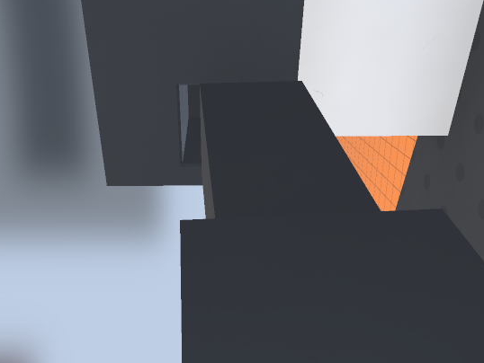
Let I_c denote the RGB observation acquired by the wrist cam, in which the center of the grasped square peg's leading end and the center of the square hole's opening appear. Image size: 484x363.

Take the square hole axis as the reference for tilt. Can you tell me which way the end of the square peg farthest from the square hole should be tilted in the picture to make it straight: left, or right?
Left
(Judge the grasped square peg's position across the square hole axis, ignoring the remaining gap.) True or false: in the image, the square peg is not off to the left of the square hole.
True
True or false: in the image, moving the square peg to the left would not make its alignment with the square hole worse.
True
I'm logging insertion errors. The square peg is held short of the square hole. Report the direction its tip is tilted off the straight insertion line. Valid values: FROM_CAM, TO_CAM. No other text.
TO_CAM
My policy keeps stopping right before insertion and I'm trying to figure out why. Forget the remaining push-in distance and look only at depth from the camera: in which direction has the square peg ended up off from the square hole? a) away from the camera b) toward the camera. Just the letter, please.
b
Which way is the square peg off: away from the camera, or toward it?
toward
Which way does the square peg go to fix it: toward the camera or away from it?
Away from the camera, 12 mm.
